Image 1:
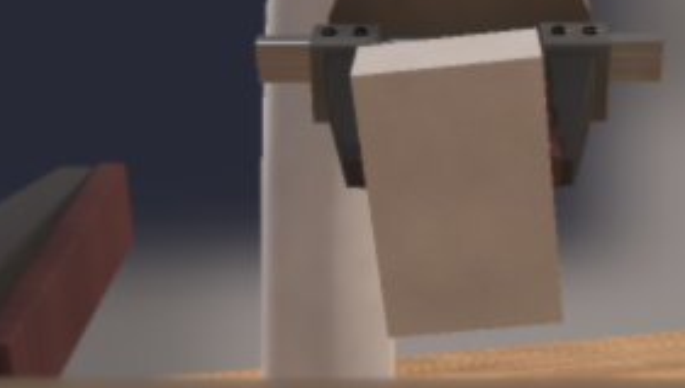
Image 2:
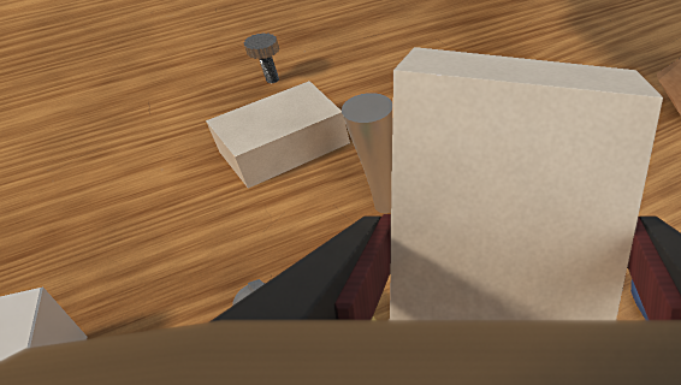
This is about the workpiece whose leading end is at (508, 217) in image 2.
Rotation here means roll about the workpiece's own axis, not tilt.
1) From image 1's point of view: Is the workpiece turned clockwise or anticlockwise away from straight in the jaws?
Anticlockwise

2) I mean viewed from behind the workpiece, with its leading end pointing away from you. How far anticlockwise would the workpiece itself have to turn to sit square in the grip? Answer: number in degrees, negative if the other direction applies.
6

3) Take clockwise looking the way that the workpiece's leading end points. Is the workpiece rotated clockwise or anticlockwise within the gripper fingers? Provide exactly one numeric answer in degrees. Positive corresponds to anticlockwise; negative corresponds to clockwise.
-6
